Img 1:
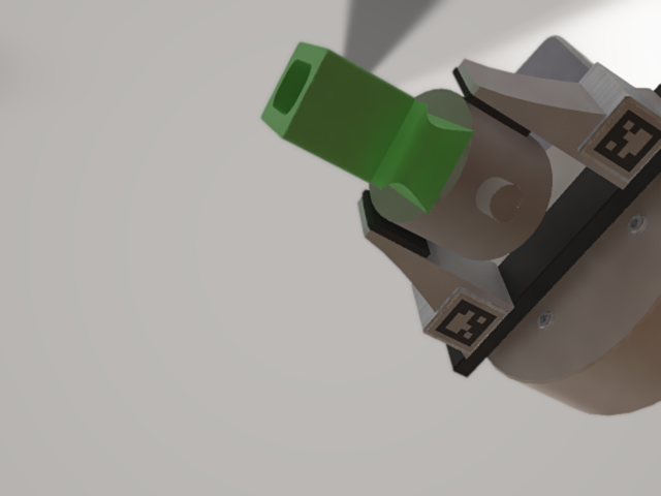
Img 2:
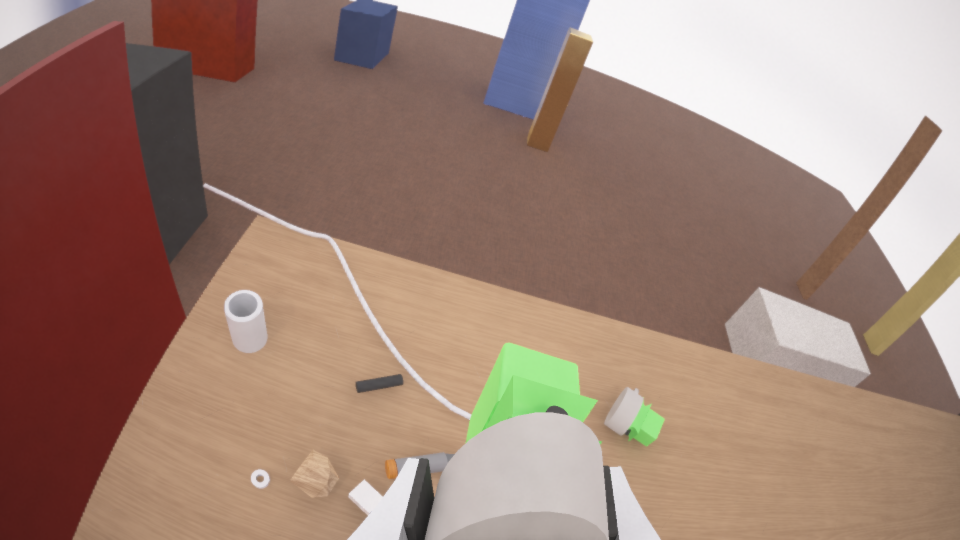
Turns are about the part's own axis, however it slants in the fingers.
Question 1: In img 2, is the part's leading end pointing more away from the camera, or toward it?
away
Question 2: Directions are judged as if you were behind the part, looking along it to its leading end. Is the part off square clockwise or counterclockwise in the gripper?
clockwise
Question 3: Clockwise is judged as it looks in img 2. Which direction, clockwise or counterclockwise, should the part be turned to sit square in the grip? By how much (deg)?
19° counterclockwise
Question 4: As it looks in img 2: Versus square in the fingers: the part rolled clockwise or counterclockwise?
clockwise
